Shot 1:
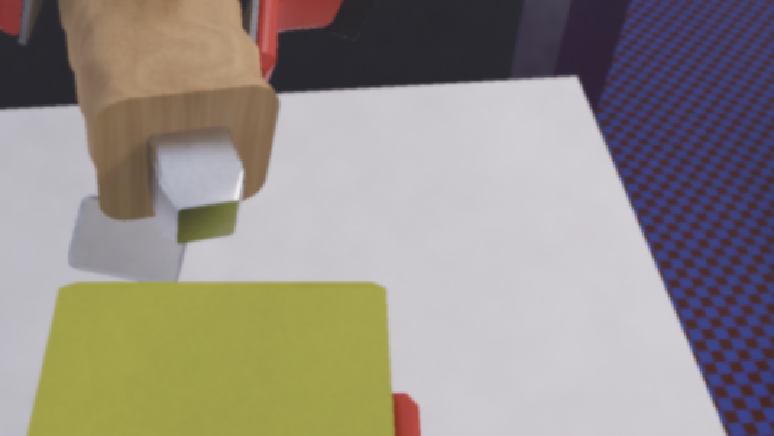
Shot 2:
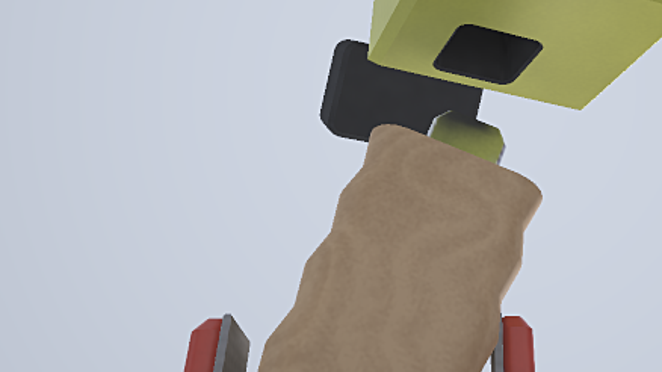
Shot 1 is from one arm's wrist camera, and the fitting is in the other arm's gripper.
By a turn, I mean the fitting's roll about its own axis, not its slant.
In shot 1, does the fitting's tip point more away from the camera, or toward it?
Toward

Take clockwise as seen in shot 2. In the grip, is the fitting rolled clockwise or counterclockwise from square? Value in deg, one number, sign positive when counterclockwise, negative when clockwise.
-12

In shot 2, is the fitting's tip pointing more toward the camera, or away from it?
Away

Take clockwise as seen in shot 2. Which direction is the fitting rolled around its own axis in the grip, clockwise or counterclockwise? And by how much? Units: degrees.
Clockwise, 12°

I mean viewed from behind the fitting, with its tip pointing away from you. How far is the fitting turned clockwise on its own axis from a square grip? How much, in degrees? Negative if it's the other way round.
12
